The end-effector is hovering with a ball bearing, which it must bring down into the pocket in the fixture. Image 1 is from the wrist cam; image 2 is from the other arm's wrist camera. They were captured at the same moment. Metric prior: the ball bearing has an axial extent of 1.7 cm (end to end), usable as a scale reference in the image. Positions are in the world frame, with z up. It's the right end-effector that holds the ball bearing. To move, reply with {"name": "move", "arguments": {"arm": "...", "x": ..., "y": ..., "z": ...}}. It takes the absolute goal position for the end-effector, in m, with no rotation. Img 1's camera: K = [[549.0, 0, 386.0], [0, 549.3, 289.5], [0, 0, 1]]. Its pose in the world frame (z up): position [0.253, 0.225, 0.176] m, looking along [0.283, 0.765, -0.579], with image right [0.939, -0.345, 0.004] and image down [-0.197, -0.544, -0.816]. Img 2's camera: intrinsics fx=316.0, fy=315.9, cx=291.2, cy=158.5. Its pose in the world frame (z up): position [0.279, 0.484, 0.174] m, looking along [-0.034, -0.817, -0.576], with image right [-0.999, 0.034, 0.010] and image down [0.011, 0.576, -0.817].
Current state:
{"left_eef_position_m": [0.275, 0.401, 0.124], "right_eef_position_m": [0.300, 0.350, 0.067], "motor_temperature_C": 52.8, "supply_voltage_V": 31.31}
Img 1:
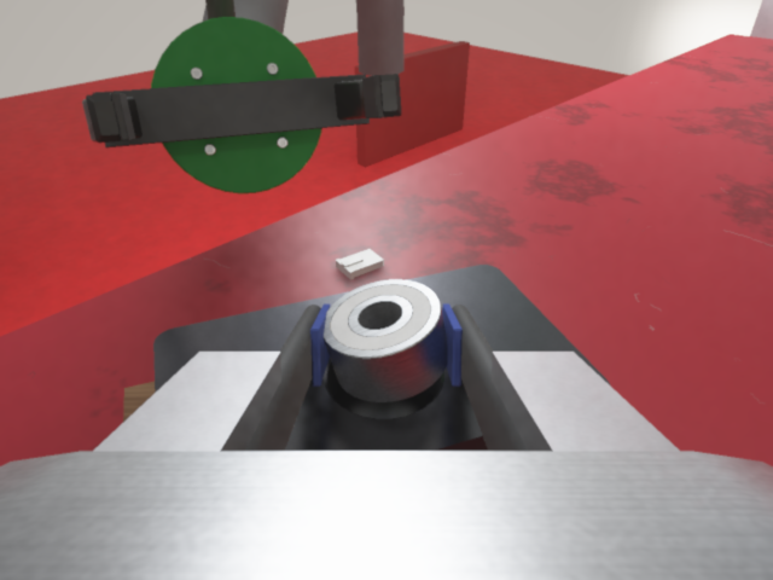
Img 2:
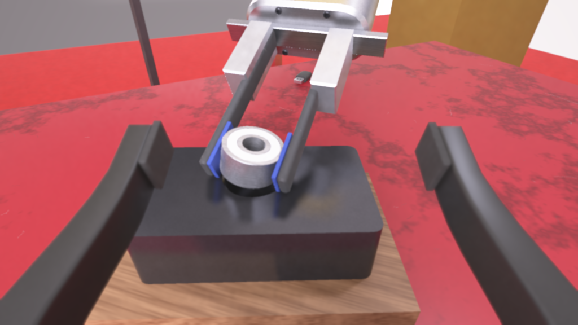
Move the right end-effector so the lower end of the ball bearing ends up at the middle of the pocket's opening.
{"name": "move", "arguments": {"arm": "right", "x": 0.298, "y": 0.351, "z": 0.061}}
